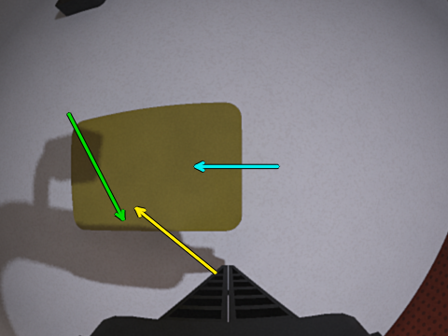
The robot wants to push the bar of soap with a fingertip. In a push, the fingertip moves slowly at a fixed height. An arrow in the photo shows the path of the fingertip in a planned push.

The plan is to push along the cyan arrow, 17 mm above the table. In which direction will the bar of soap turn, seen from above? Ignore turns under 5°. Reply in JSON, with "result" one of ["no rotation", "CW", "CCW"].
{"result": "no rotation"}
